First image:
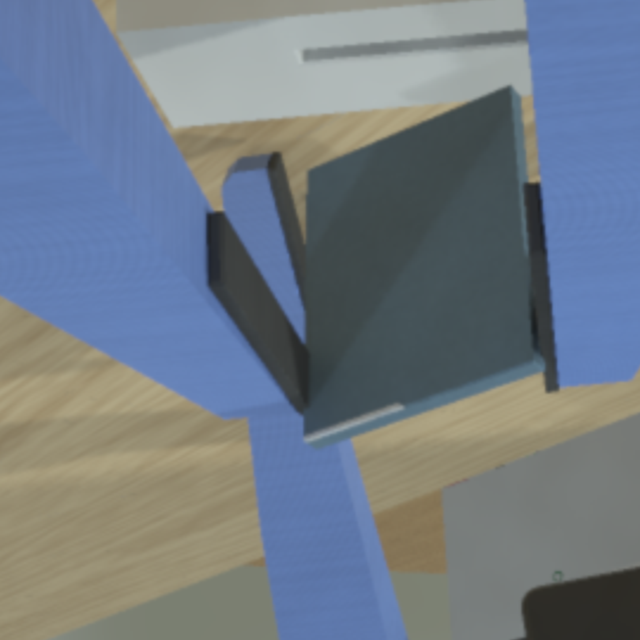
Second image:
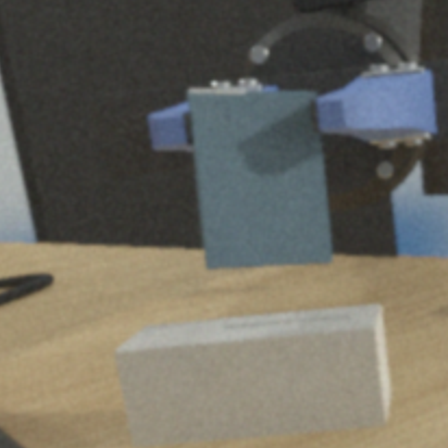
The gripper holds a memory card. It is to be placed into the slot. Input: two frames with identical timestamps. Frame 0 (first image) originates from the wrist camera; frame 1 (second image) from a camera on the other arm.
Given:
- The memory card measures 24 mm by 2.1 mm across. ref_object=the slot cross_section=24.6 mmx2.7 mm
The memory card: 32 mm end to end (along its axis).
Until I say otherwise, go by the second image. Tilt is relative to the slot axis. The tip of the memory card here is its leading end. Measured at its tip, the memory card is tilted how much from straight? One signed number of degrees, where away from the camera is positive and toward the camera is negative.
-14.2°
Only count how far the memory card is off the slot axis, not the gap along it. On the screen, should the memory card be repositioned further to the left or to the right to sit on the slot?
It should be repositioned further to the right.
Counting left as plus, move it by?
-1 mm
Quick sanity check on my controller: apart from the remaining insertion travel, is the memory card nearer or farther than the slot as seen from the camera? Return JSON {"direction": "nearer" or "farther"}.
{"direction": "farther"}
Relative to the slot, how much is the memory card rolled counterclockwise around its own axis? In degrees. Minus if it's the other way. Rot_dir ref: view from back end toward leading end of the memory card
25.1
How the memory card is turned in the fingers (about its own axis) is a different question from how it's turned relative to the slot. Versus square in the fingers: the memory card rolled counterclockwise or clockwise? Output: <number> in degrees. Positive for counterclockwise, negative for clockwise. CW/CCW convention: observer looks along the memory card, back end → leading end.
25.1
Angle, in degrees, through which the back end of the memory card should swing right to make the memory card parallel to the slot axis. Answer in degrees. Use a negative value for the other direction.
-2.3
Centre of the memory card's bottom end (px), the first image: (411, 132)
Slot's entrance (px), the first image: (419, 47)
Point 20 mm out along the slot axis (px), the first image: (431, 225)
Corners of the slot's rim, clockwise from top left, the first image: (297, 51), (536, 29), (537, 42), (302, 64)
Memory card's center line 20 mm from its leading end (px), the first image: (417, 296)
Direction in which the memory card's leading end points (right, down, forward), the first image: [-0.09, -0.83, 0.55]
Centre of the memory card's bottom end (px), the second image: (270, 266)
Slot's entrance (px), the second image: (283, 321)
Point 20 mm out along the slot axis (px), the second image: (268, 214)
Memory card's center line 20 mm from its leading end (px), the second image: (259, 157)
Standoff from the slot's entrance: 10 mm
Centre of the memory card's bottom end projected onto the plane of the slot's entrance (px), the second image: (278, 320)
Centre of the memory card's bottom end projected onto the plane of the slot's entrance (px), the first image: (405, 41)
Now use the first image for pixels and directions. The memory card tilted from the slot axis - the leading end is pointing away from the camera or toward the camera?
Away
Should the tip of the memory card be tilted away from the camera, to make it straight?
No
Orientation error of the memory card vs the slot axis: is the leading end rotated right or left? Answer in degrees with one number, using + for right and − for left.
1.3
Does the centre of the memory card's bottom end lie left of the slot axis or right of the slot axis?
Left
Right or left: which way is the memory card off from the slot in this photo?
It's off to the left.
